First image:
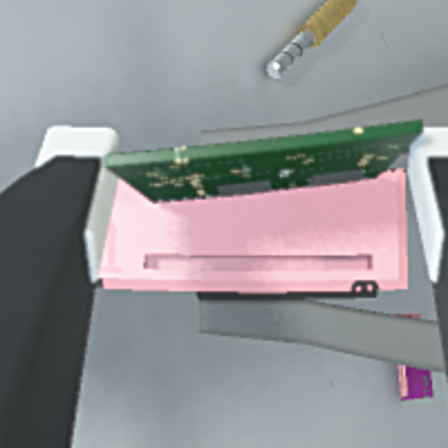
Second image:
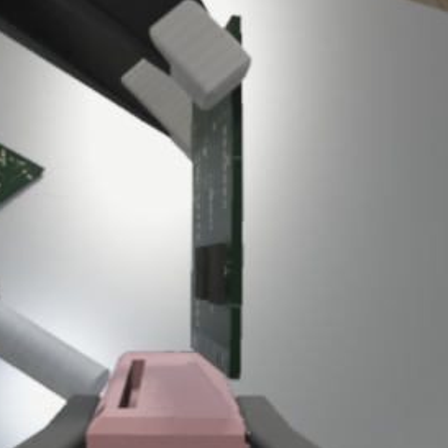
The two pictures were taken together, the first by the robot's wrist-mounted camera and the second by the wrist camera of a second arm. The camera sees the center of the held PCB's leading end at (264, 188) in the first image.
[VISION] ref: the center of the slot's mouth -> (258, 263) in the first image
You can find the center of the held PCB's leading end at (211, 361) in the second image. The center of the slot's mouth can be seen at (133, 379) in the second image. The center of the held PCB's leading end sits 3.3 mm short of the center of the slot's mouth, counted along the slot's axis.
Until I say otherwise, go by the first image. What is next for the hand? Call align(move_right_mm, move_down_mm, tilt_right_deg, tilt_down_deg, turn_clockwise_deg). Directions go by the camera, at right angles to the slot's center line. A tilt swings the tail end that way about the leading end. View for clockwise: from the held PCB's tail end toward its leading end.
align(-0.8, 12.7, 2, 0, 6)
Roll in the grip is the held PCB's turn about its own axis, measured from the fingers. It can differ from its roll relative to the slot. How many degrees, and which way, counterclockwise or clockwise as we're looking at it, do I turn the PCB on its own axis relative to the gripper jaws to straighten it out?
6.5 degrees clockwise
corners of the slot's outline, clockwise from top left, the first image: (144, 253), (372, 254), (372, 269), (143, 269)
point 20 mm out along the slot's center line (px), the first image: (263, 260)
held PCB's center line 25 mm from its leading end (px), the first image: (264, 171)
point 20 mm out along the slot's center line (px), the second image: (133, 258)
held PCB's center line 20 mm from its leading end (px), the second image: (212, 239)
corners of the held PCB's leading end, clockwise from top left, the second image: (189, 347), (198, 347), (240, 380), (229, 380)
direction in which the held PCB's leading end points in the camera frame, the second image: [-0.01, 0.99, 0.16]
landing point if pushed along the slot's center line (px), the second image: (210, 381)
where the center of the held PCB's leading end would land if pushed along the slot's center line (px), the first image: (263, 189)
